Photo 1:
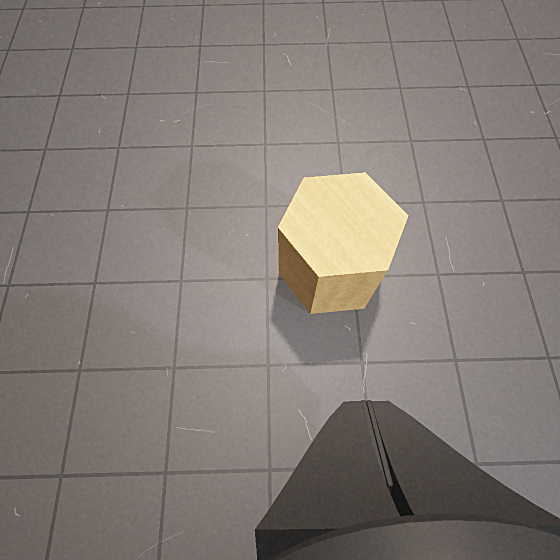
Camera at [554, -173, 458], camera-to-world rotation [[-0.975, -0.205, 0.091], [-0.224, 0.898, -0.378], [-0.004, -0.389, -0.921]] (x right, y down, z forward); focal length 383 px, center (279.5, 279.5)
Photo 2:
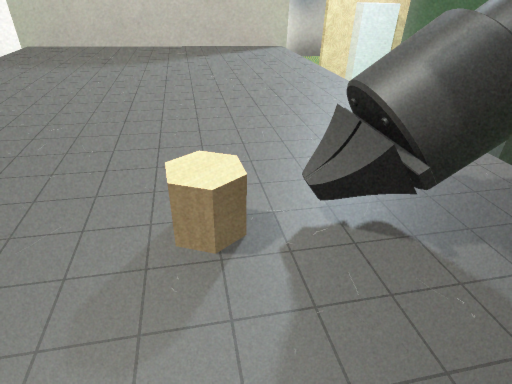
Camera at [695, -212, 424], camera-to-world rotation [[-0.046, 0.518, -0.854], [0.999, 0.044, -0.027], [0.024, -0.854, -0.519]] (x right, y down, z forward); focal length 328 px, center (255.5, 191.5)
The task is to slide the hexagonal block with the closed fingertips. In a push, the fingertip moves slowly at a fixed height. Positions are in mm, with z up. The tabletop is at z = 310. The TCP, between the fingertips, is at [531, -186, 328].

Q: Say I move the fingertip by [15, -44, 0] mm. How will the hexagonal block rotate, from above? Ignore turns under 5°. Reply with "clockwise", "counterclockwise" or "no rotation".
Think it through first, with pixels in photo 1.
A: The push goes from [363, 414] to [340, 280].
In photo 1, it goes mostly up.
The center of mass is at [336, 247].
The push's line passes through the center of mass.
Pushing up, through the center of mass, slides it with almost no turn.
Answer: no rotation

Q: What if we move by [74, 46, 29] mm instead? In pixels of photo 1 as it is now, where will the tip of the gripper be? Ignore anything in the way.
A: [27, 538]
